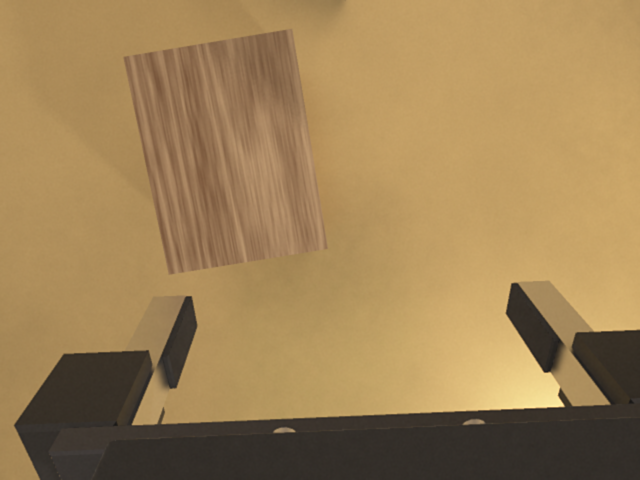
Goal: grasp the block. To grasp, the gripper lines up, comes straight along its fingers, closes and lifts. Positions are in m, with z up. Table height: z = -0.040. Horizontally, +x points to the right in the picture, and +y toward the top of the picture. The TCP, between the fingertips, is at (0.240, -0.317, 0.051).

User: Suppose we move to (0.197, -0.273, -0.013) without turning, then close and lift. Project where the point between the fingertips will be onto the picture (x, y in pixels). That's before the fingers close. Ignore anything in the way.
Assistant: (238, 164)

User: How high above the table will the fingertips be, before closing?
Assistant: 0.027 m

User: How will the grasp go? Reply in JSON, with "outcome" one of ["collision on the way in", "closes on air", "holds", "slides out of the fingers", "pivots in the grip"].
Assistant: {"outcome": "holds"}
